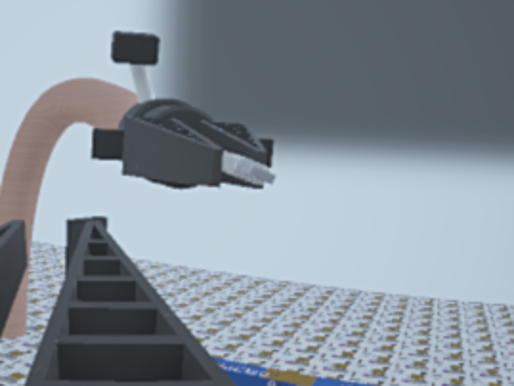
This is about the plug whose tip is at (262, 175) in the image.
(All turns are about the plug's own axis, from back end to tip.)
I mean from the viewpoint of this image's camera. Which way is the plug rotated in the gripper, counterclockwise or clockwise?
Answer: clockwise
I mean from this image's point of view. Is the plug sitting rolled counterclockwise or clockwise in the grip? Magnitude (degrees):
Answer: 19° clockwise
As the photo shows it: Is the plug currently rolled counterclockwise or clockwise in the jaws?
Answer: clockwise
